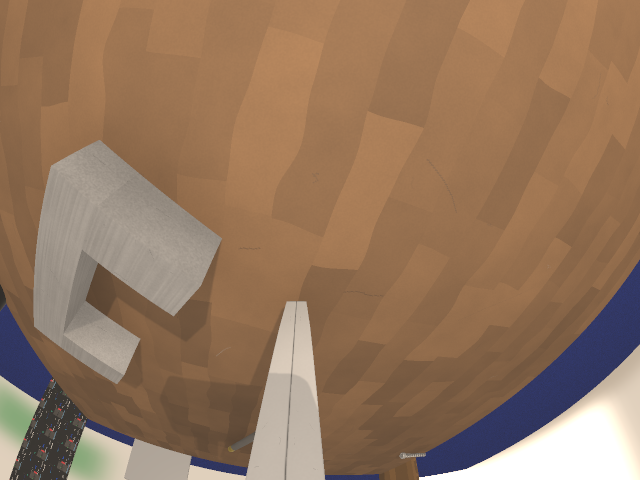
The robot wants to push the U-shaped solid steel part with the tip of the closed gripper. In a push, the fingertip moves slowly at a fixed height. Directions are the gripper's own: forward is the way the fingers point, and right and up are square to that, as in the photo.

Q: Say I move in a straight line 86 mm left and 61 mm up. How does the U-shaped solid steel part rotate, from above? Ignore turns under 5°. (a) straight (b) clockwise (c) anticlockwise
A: c
